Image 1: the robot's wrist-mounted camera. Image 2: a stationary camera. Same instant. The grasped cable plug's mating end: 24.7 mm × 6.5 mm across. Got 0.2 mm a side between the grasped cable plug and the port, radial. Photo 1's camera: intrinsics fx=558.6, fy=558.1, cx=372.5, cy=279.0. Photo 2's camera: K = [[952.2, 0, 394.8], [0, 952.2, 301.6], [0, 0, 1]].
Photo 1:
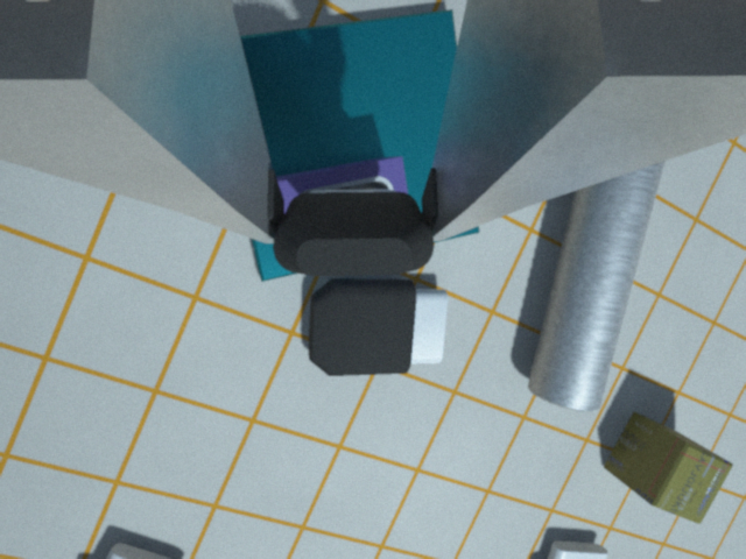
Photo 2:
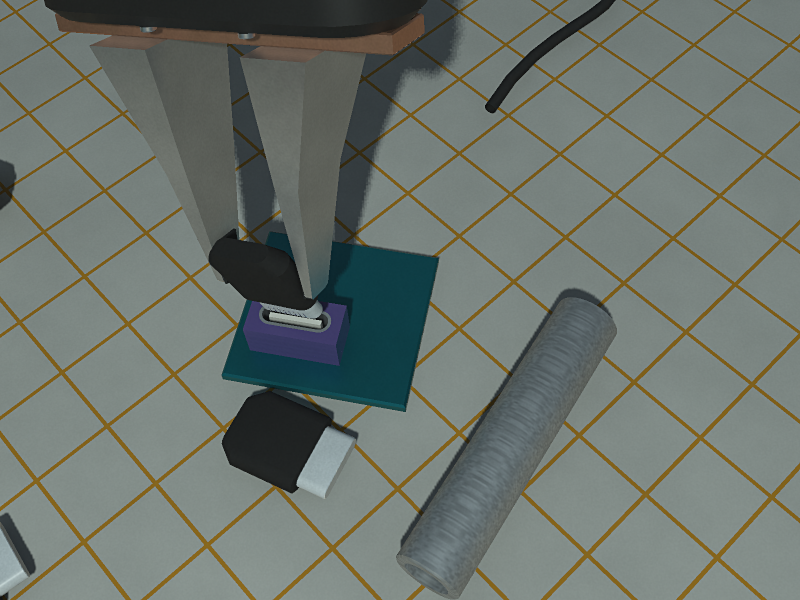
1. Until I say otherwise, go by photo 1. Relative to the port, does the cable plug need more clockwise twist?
No.
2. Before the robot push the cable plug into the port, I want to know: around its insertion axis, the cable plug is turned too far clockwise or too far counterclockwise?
Too far clockwise
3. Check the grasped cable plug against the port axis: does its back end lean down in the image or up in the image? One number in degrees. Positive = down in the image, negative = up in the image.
9
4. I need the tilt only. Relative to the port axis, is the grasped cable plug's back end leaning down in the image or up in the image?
Down
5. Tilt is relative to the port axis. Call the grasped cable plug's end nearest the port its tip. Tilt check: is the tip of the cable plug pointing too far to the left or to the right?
right
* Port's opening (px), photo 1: [345, 200]
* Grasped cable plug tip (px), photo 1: [353, 202]
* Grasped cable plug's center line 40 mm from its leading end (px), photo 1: [354, 252]
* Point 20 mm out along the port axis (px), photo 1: [364, 205]
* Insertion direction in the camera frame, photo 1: [-0.27, -0.20, 0.94]
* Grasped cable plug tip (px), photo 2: [292, 306]
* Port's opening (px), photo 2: [295, 317]
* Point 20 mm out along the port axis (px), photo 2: [288, 289]
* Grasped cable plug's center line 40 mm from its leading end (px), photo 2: [244, 254]
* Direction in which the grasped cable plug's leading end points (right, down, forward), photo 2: [0.30, 0.43, 0.85]
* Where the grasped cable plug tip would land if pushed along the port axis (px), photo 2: [295, 317]
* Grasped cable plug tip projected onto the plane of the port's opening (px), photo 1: [345, 200]
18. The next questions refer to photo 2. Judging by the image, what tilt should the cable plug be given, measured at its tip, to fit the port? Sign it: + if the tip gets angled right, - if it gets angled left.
-16°
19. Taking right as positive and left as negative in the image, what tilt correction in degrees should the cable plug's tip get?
-16°
